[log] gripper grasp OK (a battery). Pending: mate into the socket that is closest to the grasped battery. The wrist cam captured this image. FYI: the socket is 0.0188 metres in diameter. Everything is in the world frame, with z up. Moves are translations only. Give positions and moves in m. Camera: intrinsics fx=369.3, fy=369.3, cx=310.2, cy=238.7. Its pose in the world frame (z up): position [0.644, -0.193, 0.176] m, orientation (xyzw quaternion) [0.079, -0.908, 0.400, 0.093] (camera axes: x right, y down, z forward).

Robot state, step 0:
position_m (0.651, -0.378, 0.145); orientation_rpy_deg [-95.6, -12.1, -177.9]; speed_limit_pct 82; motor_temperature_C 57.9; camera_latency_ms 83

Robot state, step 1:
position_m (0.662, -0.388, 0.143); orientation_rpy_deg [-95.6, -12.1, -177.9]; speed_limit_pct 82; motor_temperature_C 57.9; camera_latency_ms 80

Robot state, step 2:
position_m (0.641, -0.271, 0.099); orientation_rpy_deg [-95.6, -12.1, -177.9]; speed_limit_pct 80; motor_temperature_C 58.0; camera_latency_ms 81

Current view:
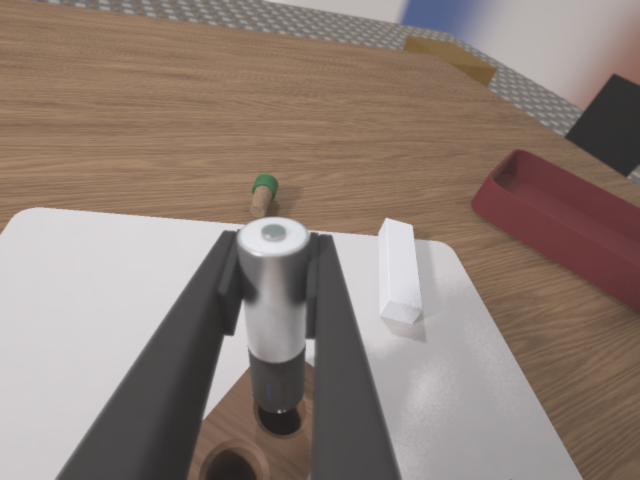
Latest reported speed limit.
80%

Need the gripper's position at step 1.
(0.662, -0.388, 0.143)

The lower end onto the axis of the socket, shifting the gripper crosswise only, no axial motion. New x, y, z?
(0.637, -0.271, 0.099)
